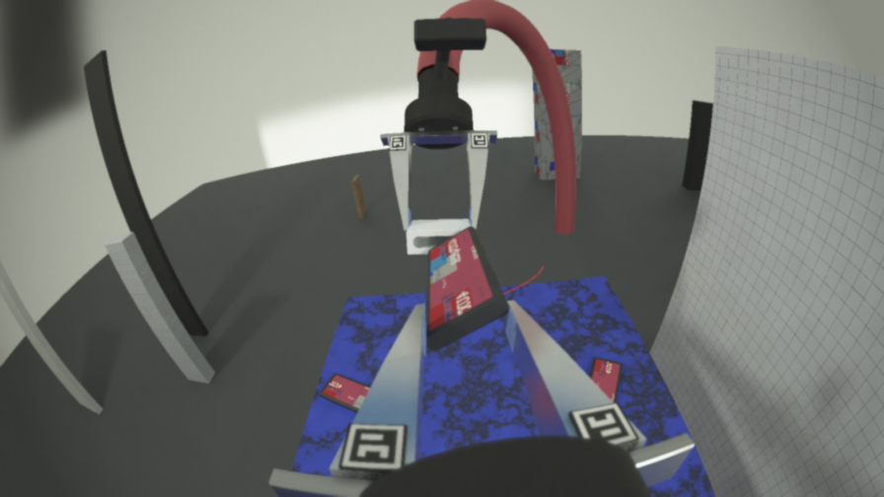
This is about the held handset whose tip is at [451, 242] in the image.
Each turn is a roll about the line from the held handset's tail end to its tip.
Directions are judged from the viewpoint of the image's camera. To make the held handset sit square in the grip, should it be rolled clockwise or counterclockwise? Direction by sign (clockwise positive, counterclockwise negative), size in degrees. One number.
+30

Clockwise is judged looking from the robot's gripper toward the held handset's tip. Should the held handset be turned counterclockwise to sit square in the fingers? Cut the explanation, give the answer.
No

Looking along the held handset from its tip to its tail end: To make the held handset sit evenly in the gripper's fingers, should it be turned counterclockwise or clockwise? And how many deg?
Counterclockwise, 30 degrees

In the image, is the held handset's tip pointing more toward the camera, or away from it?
Away
